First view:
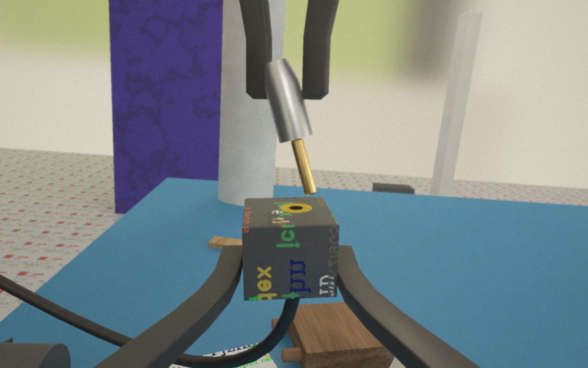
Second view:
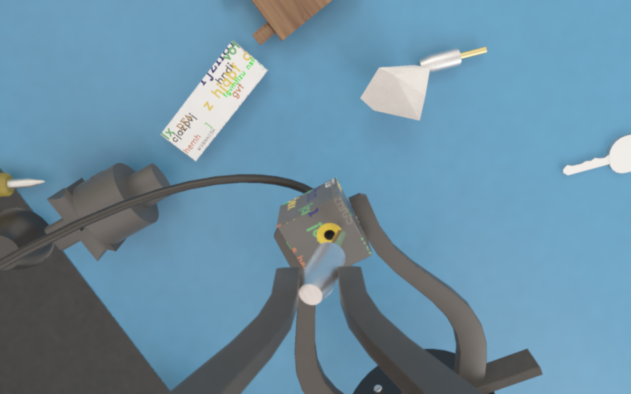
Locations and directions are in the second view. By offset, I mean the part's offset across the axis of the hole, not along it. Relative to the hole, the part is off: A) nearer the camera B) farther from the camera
A
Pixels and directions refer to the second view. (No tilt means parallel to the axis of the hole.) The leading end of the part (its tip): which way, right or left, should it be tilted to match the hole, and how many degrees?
Left, 16°
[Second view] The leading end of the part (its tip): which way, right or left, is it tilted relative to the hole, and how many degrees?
Right, 16°
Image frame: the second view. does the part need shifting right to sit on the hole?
no
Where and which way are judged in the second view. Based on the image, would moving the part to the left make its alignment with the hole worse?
No
